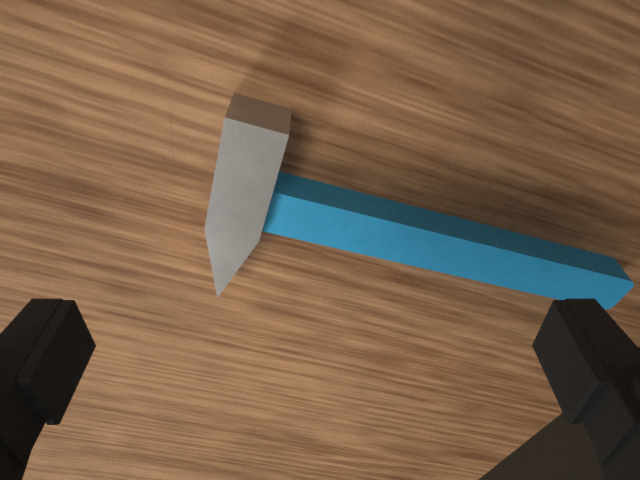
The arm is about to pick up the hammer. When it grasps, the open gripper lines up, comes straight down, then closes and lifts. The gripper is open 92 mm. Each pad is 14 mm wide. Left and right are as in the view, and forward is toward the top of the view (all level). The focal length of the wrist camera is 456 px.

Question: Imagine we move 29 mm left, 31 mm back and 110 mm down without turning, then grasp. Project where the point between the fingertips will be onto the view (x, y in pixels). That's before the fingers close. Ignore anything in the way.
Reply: (248, 174)

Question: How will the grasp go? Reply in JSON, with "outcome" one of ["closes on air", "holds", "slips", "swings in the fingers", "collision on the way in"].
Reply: {"outcome": "holds"}
